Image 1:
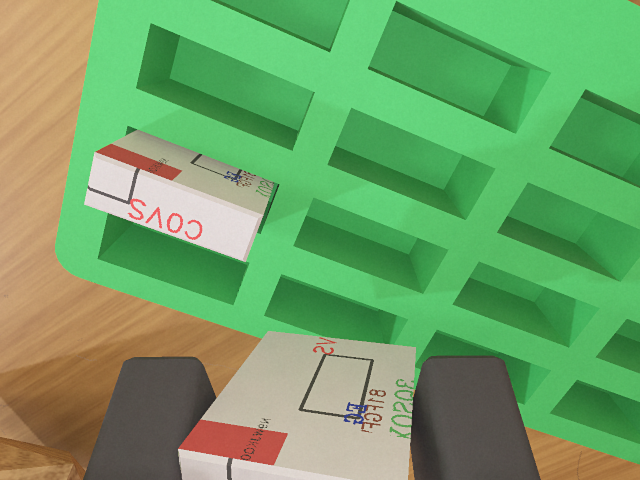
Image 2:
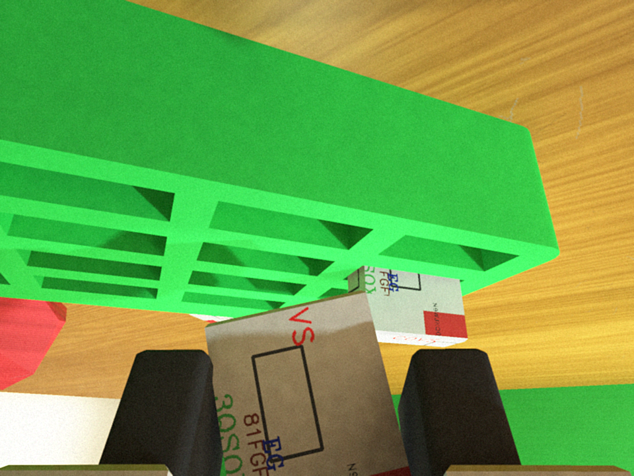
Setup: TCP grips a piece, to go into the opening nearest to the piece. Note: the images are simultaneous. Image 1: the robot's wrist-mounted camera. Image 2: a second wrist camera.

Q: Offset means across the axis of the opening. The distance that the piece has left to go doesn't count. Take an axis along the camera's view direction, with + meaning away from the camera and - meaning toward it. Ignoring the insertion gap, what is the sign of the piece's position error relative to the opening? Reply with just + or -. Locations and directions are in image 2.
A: +
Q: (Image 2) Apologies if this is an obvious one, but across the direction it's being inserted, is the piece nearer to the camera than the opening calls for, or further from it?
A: further
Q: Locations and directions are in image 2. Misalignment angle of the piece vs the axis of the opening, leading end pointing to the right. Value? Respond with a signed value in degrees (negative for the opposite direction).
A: -13
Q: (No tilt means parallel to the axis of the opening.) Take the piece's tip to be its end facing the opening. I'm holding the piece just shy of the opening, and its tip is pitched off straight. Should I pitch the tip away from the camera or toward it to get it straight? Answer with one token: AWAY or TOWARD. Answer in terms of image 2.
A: AWAY
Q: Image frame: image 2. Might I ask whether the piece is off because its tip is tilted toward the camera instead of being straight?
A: Yes
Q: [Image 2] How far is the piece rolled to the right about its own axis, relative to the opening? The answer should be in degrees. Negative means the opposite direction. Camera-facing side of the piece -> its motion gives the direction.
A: -23
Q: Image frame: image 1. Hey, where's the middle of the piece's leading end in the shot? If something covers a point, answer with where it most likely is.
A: (339, 359)
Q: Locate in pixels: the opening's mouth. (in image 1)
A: (336, 317)
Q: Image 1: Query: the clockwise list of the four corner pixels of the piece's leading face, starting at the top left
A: (272, 332), (412, 348), (410, 388), (273, 370)
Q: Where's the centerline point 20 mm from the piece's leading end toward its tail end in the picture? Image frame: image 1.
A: (314, 427)
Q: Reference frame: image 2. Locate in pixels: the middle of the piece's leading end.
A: (287, 308)
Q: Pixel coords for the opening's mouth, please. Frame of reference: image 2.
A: (291, 228)
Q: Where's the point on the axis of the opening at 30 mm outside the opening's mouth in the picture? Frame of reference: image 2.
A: (286, 394)
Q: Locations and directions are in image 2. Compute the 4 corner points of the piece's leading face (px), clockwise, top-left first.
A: (208, 323), (361, 290), (357, 295), (219, 326)
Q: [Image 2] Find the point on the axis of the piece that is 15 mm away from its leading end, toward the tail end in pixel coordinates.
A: (304, 395)
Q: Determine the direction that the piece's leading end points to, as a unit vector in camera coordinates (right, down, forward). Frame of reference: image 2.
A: [-0.21, -0.95, 0.24]
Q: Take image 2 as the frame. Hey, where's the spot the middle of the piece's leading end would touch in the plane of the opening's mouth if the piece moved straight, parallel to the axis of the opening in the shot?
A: (289, 230)
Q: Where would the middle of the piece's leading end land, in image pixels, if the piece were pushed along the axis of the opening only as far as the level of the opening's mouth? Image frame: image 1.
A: (337, 313)
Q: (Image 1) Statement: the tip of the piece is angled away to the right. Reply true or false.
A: true
